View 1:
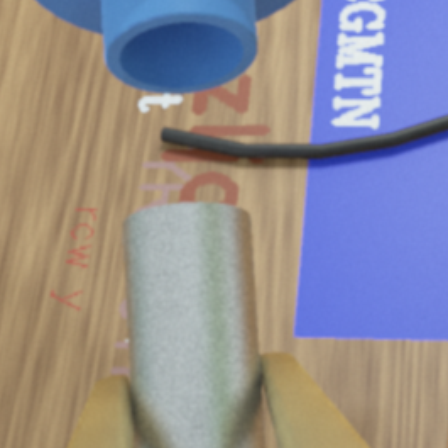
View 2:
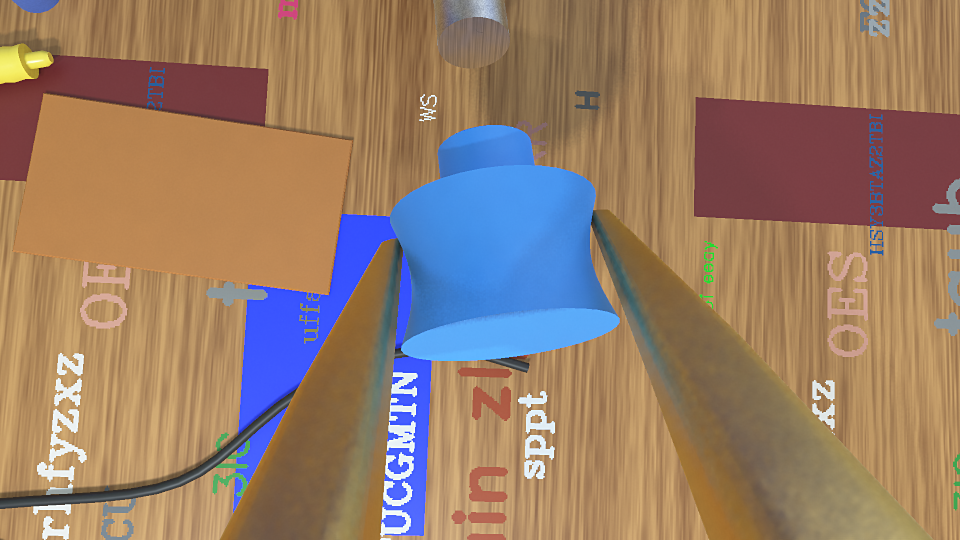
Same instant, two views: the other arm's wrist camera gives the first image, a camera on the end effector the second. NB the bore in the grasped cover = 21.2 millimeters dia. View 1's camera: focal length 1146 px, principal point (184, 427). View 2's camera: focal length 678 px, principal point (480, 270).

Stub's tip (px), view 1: (186, 222)
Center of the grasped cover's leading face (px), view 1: (181, 56)
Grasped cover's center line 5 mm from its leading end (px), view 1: (179, 30)
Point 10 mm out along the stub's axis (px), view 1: (183, 161)
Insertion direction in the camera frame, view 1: [0.06, 0.99, -0.11]
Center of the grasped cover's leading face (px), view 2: (484, 148)
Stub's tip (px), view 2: (474, 43)
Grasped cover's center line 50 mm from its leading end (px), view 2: (508, 321)
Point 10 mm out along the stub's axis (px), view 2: (477, 71)
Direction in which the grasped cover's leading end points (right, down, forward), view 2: [-0.12, -0.95, 0.30]
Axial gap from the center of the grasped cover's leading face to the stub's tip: 30.9 mm
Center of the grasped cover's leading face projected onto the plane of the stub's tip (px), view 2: (473, 61)
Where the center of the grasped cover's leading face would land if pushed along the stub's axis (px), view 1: (191, 234)
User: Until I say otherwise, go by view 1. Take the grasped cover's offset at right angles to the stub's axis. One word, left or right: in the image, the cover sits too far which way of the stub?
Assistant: right
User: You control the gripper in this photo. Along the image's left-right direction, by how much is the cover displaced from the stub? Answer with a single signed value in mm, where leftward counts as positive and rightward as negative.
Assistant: -0.7 mm
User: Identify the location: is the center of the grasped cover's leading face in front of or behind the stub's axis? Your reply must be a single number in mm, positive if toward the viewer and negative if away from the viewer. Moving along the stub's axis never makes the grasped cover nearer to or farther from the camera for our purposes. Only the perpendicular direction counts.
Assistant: -7.3
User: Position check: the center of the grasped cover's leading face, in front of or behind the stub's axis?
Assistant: Behind
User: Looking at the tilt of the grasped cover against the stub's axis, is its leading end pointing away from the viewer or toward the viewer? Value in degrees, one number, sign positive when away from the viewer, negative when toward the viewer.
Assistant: -6
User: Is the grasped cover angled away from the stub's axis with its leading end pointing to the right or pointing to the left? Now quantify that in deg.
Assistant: Right, 1°
